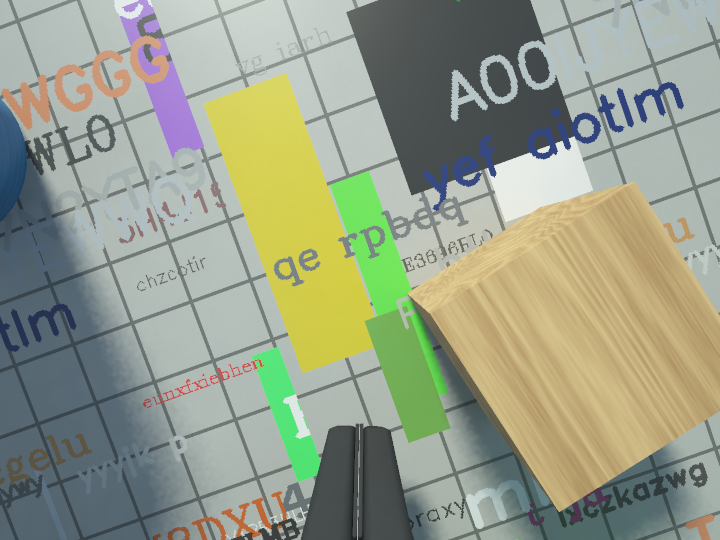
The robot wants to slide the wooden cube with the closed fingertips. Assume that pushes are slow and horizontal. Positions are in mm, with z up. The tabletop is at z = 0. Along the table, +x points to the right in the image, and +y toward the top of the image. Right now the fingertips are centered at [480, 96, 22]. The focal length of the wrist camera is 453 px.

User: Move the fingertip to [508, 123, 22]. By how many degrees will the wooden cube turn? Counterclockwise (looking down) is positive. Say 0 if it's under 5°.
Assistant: -17

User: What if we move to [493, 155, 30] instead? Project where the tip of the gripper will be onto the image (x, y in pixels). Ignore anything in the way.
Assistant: [423, 179]

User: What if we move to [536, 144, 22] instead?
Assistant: [602, 234]

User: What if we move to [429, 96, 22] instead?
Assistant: [145, 435]

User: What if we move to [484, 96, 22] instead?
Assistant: [379, 436]
